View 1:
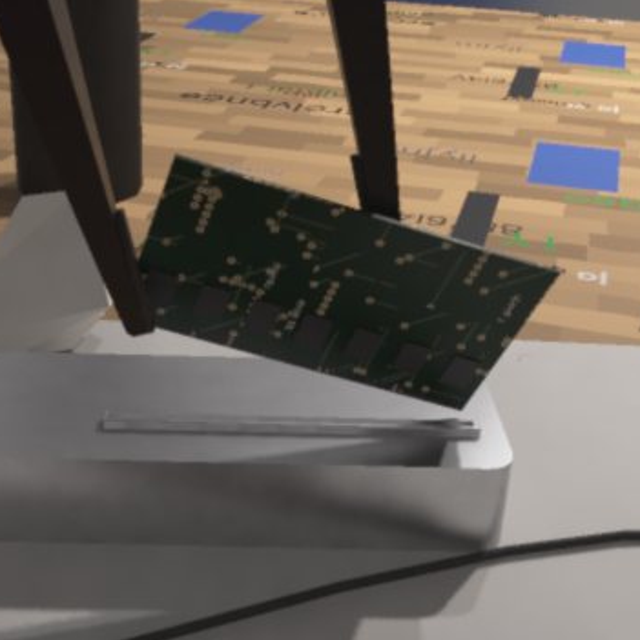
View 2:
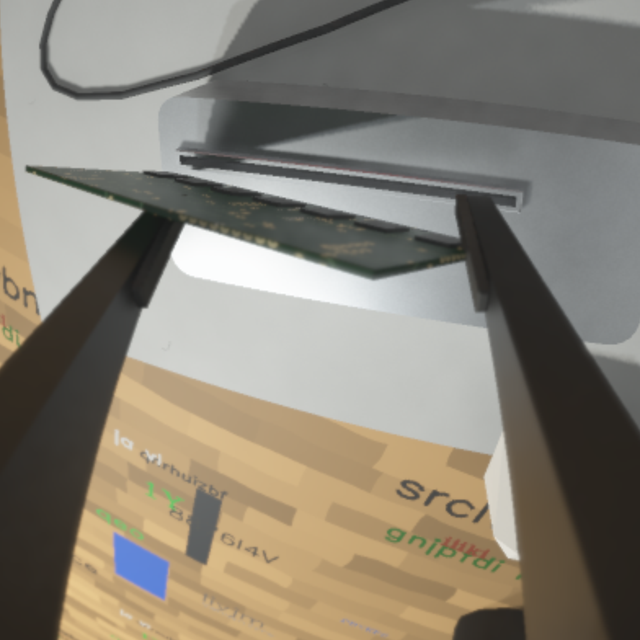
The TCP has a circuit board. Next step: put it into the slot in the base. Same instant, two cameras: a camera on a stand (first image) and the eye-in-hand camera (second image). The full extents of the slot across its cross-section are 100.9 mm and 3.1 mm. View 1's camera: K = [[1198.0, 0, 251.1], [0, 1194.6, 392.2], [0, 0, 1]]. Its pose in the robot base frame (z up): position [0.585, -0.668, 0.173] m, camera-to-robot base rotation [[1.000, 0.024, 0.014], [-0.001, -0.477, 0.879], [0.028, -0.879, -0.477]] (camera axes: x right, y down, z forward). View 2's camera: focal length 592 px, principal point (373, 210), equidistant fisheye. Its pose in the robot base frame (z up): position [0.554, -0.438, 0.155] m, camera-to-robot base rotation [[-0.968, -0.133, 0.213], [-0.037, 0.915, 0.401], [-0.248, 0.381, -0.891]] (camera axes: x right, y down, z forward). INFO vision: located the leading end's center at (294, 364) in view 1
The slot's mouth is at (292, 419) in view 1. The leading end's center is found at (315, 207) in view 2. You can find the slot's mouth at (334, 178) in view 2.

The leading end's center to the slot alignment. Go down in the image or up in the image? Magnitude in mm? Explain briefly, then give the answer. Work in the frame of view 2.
Leading end at (315, 207), slot at (334, 178)
Gap along the axis ≈ 16.0 mm
Pushed straight in, it lands at (334, 186)
Its miss has a component of 7.8 px down in the image
Scale that way ≈ 3.35 px/mm
Offset = 7.8 / 3.35 = 2.3 mm
=> 2.3 mm up
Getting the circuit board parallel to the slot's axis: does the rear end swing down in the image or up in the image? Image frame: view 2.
Down
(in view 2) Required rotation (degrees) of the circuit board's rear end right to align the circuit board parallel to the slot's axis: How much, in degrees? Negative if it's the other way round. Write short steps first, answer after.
Leading end at (315, 207)
50 mm back along its center line: (165, 206)
If it were straight, that would be at (226, 308)
The difference has a component of 63.1 px left
At about 4.56 px/mm, that's 63.1 / 4.56 = 13.8 mm
Its rear end leans asin(13.8 / 50) = 16° that way, so its leading end points right
=> 16
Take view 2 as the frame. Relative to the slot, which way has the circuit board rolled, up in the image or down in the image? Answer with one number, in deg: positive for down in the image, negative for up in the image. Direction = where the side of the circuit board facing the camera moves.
0
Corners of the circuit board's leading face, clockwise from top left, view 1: (128, 316), (452, 405), (452, 409), (127, 320)
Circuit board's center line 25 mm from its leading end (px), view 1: (327, 302)
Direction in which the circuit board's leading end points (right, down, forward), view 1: [-0.31, 0.62, 0.72]
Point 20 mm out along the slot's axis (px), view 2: (309, 205)
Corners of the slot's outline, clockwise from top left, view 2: (182, 155), (512, 195), (511, 206), (183, 165)
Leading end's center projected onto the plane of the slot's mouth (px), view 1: (292, 415)
